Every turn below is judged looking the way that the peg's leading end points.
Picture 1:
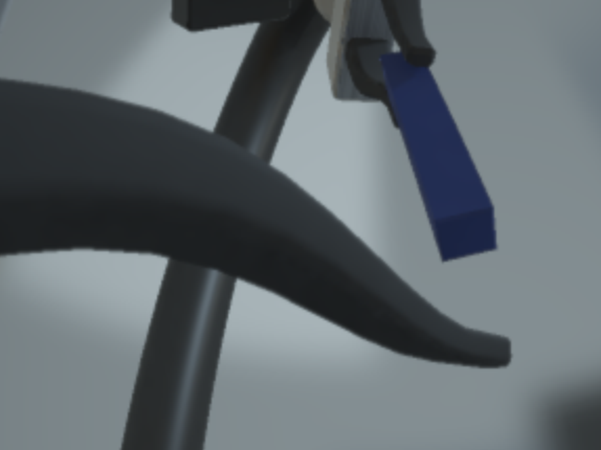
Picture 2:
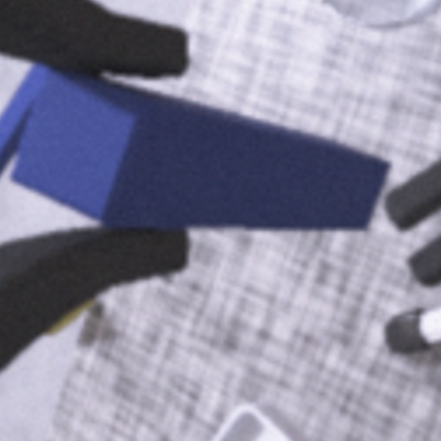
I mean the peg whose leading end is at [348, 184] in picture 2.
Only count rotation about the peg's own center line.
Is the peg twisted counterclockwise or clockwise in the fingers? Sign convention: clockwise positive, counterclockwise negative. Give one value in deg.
+19.9
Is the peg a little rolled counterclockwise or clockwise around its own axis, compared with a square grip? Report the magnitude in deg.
19.9 degrees clockwise
